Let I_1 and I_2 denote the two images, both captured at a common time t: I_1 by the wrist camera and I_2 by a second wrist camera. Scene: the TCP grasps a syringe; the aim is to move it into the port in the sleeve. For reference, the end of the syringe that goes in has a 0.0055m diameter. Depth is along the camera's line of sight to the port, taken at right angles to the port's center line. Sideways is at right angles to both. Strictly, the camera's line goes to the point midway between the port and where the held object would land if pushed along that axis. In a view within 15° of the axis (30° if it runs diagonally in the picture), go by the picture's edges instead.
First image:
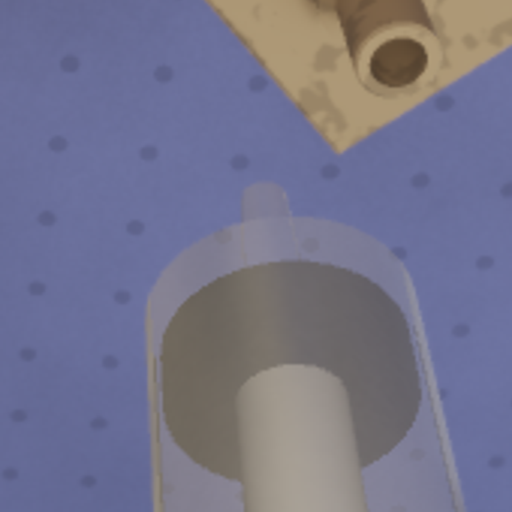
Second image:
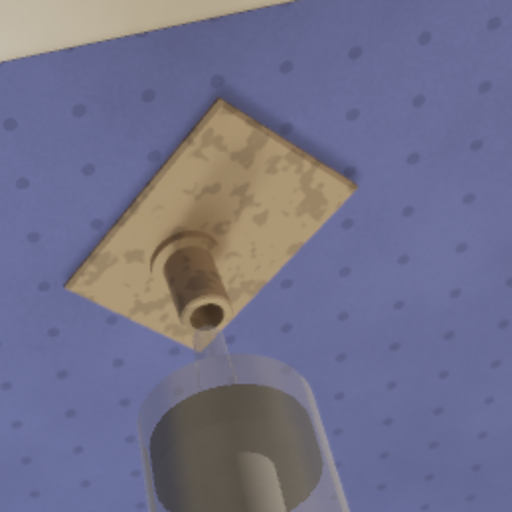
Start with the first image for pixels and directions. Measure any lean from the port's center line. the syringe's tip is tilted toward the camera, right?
yes
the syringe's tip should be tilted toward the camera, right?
no
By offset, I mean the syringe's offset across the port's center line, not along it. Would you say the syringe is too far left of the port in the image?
Yes
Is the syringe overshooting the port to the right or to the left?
left
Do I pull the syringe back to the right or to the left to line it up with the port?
right
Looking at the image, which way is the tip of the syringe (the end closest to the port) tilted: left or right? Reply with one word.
right
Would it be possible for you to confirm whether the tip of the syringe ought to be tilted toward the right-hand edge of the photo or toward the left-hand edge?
It ought to be tilted toward the left-hand edge.
